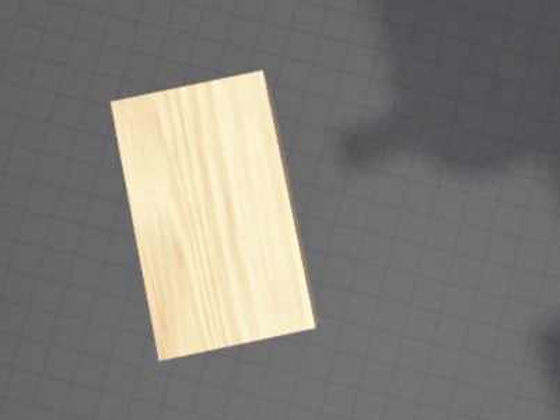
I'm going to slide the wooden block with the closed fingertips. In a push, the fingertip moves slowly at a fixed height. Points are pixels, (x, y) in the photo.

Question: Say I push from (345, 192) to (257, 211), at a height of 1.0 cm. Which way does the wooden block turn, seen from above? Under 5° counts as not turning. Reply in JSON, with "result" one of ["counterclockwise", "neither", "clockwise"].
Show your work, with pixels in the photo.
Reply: In the photo, it goes mostly left.
The center of mass is at (219, 216).
The push's line passes through the center of mass.
Pushing left, through the center of mass, slides it with almost no turn.
Answer: {"result": "neither"}
